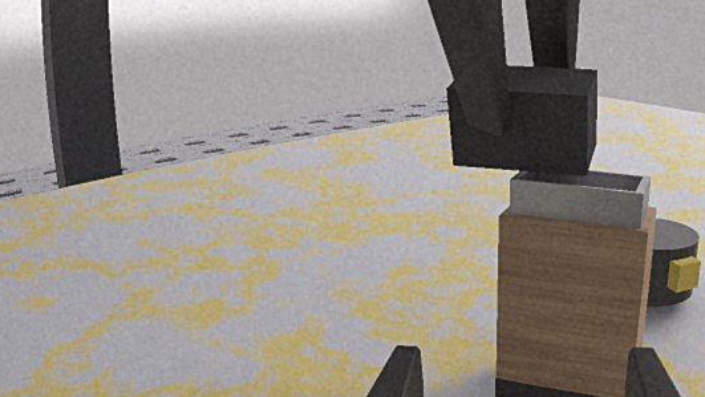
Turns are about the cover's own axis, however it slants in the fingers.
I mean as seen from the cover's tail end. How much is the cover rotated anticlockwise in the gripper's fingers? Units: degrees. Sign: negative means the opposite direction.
23.4
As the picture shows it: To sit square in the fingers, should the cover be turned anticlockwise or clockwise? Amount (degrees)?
23.4° clockwise
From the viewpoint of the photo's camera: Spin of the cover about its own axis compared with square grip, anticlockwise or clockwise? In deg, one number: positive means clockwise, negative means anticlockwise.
-23.4
